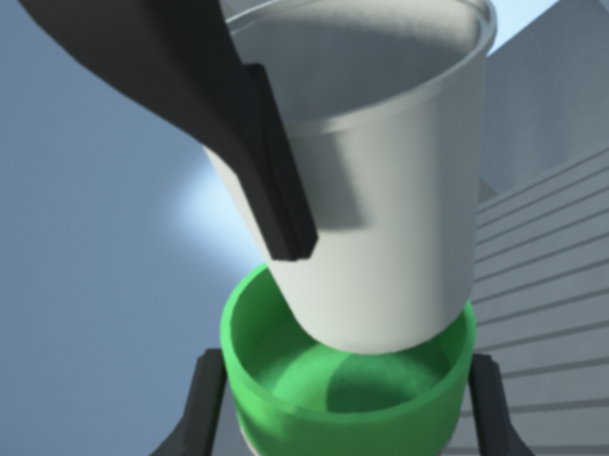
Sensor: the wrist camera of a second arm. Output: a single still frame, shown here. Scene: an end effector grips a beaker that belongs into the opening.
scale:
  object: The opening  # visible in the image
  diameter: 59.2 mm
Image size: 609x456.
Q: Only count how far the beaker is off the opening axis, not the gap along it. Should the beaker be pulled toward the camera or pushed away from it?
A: pulled
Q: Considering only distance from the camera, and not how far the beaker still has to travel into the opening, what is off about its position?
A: It is too far from the camera
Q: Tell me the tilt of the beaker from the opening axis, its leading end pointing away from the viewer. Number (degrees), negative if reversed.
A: +6.6
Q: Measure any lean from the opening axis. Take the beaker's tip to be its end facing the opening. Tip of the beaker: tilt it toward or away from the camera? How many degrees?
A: Toward, 6.6°
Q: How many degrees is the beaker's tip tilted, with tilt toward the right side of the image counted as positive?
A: 10.7°
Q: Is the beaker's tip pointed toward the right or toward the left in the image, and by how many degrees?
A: Toward the right, 10.7°
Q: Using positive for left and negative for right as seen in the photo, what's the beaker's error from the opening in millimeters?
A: -7.7 mm
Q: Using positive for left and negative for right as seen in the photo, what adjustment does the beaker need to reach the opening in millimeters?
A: +7.7 mm
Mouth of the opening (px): (348, 313)
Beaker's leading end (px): (379, 276)
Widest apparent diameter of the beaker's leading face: 185 px
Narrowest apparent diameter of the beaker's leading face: 134 px
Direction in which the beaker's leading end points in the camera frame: [0.19, 0.71, 0.68]
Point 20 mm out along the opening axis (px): (348, 250)
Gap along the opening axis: 6.4 mm
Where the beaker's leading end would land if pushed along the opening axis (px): (378, 295)
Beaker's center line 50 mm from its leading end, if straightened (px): (387, 82)
